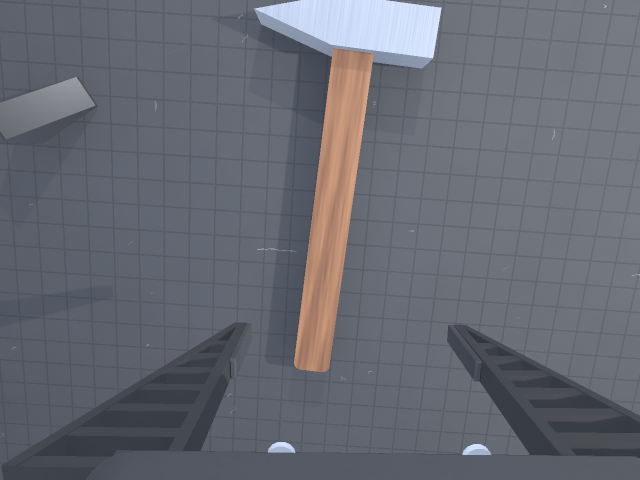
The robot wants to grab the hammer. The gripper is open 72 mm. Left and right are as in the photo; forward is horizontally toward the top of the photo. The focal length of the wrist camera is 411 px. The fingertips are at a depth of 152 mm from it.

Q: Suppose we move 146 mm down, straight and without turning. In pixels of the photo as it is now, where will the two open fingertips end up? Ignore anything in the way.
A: (286, 248) and (387, 249)

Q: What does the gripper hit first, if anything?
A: Nothing
